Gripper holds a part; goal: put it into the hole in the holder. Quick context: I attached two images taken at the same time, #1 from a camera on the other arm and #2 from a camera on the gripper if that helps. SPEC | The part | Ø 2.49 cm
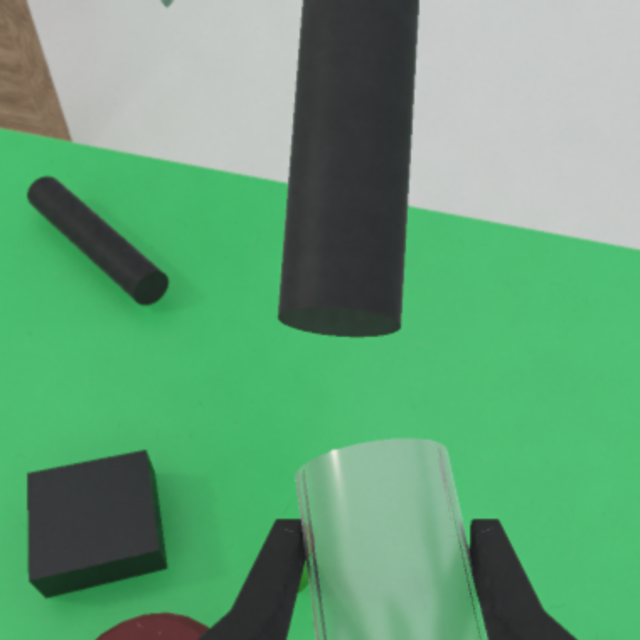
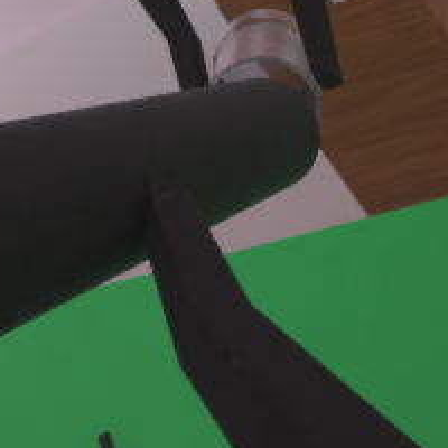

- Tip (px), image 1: (339, 323)
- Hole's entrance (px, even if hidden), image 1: (372, 466)
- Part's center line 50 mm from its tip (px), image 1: (355, 90)
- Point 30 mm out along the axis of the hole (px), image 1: (347, 327)
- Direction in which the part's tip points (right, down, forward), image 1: [-0.06, 0.99, -0.12]
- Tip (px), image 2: (261, 134)
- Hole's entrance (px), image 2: (262, 112)
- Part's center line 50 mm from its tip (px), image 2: (162, 167)
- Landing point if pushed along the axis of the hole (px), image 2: (263, 100)
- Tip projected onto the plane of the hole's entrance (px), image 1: (363, 463)

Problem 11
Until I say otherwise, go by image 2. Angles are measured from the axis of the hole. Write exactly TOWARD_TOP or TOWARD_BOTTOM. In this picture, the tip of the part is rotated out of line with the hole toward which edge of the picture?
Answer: TOWARD_BOTTOM

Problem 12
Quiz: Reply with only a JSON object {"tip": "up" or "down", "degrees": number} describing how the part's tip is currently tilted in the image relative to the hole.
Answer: {"tip": "down", "degrees": 7}

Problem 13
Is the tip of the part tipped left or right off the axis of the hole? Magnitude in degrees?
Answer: Right, 19°

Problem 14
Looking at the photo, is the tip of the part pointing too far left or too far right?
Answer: It's pointing too far right.

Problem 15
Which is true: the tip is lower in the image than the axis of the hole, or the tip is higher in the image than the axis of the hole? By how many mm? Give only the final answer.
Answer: Higher, 3.0 mm

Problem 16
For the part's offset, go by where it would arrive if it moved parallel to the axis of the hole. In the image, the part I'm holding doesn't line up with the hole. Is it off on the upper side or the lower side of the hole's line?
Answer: upper

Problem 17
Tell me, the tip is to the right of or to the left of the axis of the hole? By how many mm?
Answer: Right, 0.2 mm
